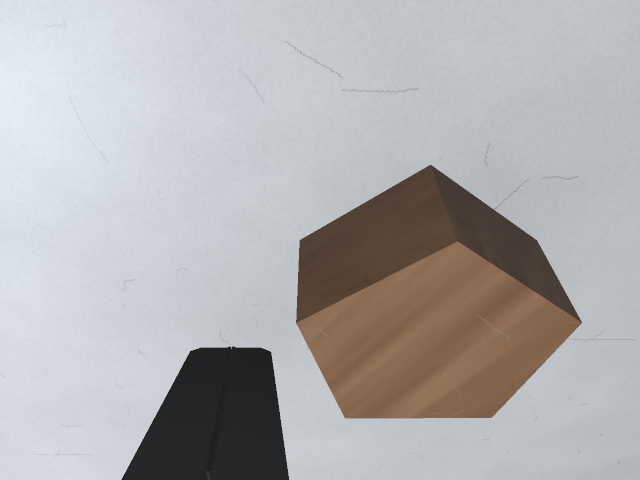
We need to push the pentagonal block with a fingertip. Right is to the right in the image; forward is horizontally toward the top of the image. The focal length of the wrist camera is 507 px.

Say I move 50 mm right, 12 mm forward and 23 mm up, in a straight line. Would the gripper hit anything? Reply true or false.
true

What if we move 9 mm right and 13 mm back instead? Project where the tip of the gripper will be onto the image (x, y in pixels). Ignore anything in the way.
(279, 388)

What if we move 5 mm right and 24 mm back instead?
(264, 416)
